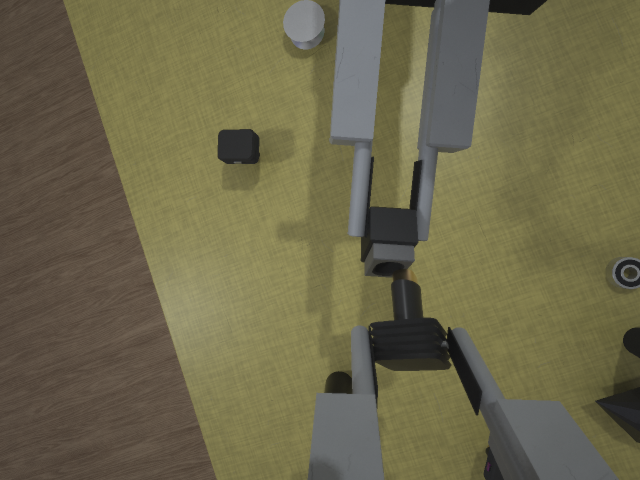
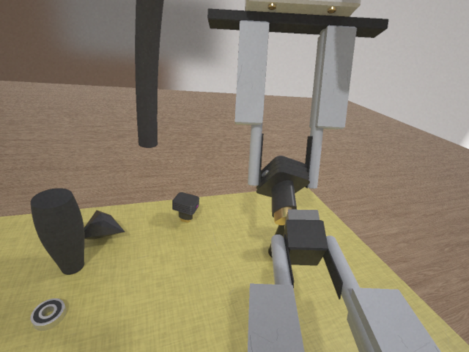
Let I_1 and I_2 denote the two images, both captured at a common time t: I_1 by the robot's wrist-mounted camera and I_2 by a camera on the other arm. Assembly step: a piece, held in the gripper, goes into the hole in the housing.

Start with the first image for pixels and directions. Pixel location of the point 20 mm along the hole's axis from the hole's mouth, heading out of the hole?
(389, 315)

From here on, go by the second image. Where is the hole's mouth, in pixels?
(299, 218)

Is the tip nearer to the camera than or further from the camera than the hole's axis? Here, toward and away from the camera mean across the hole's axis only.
Further

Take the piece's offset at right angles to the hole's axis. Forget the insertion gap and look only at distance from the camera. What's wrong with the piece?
Too far from the camera.

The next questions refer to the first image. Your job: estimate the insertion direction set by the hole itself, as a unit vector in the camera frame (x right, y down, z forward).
[0.05, -0.91, 0.40]

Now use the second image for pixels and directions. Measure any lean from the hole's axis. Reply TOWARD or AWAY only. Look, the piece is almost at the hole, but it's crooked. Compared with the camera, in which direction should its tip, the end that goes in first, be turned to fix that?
TOWARD

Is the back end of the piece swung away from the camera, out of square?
No

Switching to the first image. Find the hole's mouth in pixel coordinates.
(387, 269)

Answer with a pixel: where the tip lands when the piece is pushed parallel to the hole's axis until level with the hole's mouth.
(404, 273)

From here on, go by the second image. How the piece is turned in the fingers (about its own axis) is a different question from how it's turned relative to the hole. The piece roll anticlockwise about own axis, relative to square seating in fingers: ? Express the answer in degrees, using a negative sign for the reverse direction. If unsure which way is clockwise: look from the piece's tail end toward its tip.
23.6

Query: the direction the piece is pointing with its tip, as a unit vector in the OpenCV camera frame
[-0.03, 0.84, -0.53]

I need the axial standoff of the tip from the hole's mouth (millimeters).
0.7 mm

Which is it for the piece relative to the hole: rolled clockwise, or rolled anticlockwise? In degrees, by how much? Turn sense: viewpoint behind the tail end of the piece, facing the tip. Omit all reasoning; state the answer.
Anticlockwise, 29.9°

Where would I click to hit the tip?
(284, 220)

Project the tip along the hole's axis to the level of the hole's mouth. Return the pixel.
(284, 222)

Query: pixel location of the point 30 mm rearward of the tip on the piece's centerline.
(281, 180)

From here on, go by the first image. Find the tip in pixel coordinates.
(404, 275)
